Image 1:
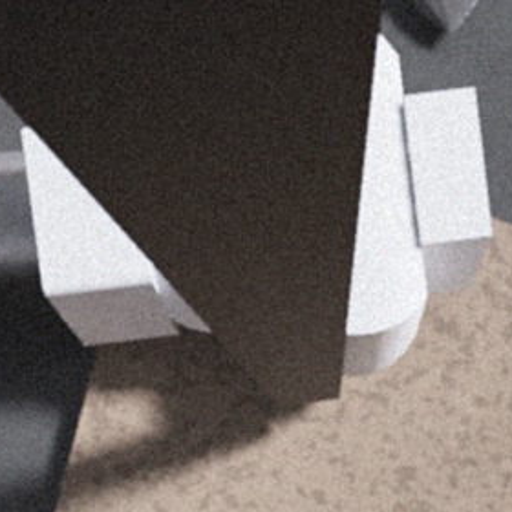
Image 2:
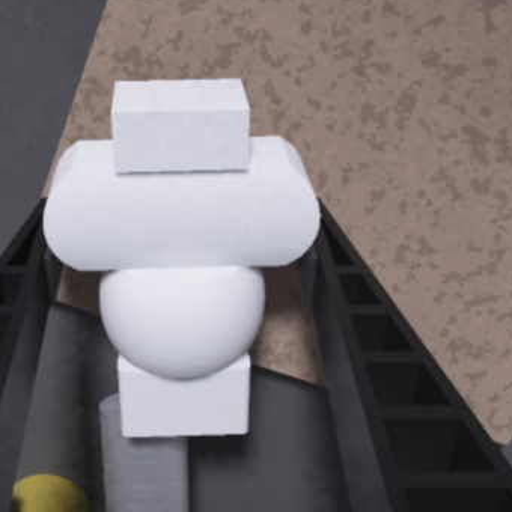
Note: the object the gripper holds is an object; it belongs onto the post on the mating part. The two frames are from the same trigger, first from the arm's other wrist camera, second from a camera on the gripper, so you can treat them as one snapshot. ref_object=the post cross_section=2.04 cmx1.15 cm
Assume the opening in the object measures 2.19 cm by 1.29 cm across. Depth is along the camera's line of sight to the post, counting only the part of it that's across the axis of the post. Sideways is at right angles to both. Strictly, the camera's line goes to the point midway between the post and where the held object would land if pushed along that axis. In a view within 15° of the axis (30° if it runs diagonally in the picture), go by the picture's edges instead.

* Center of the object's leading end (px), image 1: [55, 246]
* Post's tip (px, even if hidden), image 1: [39, 211]
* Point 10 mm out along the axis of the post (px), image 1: [95, 209]
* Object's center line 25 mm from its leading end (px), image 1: [193, 229]
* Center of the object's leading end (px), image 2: [183, 405]
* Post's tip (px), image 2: [142, 404]
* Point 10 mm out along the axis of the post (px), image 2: [141, 368]
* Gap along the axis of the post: 3 mm
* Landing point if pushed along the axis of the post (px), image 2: [184, 416]
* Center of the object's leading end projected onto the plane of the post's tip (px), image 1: [38, 247]

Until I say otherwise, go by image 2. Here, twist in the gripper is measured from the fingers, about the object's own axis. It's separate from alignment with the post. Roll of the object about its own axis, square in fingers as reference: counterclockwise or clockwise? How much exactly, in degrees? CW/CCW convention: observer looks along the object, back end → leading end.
2° counterclockwise

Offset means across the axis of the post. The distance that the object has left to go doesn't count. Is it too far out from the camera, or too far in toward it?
Too far in toward the camera, 5 mm.

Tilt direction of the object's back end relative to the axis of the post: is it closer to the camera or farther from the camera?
Closer

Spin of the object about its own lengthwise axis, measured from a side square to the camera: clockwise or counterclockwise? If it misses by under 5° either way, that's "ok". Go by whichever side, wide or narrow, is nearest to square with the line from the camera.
ok

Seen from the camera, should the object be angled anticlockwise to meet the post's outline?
No

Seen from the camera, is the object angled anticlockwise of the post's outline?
Yes

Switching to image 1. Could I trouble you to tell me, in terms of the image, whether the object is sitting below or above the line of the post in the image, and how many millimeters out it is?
Below, 5 mm

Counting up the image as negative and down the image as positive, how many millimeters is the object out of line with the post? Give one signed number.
+5 mm
